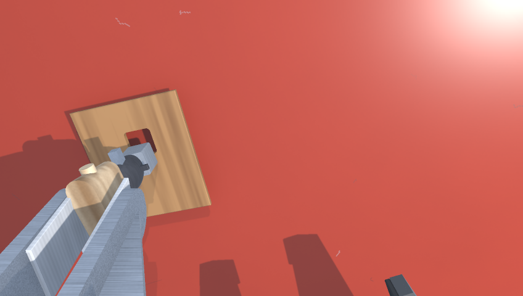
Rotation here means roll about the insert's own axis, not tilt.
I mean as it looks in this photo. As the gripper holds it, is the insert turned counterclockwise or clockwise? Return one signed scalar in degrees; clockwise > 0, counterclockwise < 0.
-15.2
